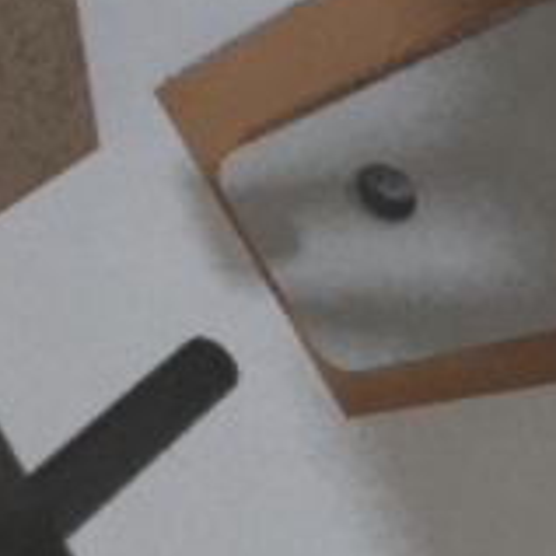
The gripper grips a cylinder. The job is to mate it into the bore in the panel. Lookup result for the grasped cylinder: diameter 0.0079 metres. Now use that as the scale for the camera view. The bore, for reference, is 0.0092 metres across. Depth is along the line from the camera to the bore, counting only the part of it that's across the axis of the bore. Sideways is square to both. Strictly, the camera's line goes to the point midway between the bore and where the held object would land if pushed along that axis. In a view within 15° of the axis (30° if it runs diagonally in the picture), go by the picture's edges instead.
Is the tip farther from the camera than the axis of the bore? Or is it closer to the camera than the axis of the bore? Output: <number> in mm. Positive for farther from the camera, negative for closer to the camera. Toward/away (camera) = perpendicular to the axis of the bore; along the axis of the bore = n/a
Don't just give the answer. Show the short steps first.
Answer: Tip at (209, 365), bore at (380, 196)
Gap along the axis ≈ 46.0 mm
Pushed straight in, it lands at (399, 200)
Its miss has a component of 10.3 px closer to the camera
Scale that way ≈ 6.25 px/mm
Offset = 10.3 / 6.25 = 1.6 mm
=> -1.6
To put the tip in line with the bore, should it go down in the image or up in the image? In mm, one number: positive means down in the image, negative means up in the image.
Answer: -1.9
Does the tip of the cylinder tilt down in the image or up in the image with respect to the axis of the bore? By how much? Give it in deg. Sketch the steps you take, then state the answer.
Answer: Tip at (209, 365)
30 mm back along its center line: (47, 506)
If it were straight, that would be at (47, 506)
The difference has a component of 0.0 px up in the image
At about 9.7 px/mm, that's 0.0 / 9.7 = 0.0 mm
Its back end leans asin(0.0 / 30) = 0° that way
=> 0°
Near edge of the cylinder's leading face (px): (227, 350)
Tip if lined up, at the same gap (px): (191, 359)
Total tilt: 0°
